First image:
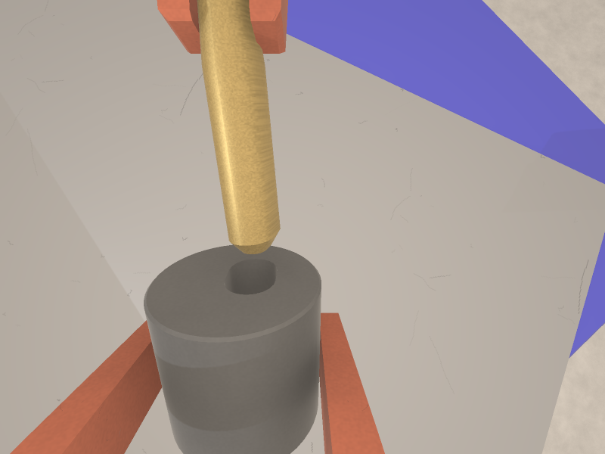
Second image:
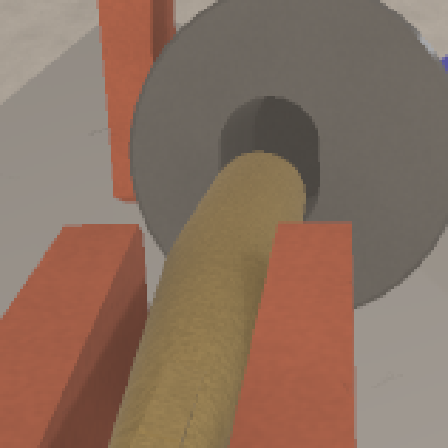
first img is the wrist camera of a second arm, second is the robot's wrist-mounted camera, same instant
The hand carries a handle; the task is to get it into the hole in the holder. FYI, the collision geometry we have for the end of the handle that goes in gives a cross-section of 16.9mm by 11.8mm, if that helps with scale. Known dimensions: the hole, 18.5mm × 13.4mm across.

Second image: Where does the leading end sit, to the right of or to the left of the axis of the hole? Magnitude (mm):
Left, 1 mm
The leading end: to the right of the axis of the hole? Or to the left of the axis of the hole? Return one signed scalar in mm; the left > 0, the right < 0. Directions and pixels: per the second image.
1
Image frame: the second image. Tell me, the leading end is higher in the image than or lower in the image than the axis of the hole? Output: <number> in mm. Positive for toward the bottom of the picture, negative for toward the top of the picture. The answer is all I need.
5
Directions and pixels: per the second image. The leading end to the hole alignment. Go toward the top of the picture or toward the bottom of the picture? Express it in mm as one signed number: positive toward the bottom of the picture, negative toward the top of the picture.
-5
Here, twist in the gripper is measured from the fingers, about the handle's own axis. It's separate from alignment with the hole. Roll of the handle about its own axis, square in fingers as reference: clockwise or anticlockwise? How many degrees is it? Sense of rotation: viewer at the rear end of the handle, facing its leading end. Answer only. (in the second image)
Clockwise, 18°
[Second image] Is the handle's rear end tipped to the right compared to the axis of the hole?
Yes
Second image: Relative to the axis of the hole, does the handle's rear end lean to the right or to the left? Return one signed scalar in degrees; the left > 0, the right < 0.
-4
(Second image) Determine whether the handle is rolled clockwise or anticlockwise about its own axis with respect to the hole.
Clockwise
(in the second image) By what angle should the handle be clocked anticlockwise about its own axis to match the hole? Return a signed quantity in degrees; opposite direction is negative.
18
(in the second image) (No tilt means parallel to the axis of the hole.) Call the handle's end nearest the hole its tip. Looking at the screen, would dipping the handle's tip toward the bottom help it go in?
Yes
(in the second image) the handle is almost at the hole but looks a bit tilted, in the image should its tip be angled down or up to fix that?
its tip should be angled down.
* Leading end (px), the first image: (257, 246)
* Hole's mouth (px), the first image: (251, 275)
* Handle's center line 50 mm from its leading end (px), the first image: (232, 43)
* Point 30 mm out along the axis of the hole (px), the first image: (243, 164)
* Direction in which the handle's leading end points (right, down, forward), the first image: [0.06, 0.94, 0.35]
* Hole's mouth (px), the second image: (269, 166)
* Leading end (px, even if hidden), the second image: (254, 213)
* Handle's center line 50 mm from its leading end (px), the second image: (214, 322)
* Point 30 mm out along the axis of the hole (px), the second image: (235, 197)
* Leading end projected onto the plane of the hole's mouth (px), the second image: (260, 206)
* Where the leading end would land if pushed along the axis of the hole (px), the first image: (258, 265)
